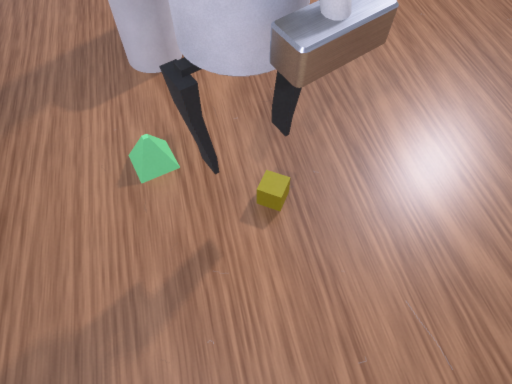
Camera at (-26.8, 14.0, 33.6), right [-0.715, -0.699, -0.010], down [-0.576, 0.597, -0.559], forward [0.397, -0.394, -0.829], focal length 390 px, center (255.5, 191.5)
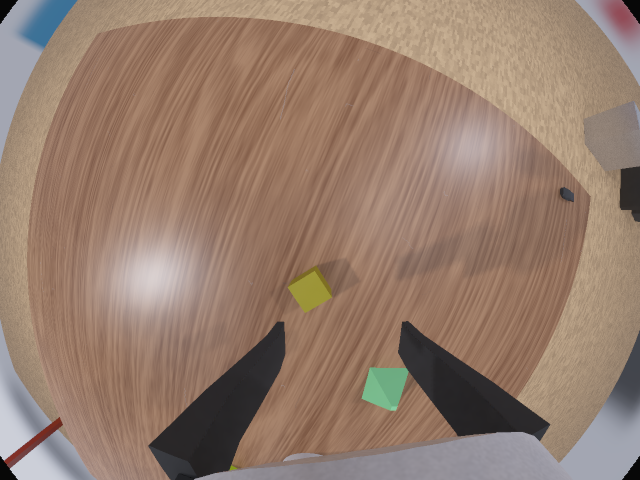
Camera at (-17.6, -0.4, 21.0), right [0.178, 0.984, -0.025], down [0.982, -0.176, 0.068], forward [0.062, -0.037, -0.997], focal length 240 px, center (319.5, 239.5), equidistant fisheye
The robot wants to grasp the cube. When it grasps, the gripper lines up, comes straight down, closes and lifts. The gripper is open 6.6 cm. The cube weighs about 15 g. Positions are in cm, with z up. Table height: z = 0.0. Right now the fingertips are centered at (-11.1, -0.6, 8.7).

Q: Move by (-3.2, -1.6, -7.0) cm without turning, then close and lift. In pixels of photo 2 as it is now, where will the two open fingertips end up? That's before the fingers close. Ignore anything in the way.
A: (272, 266) and (352, 267)

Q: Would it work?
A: No.
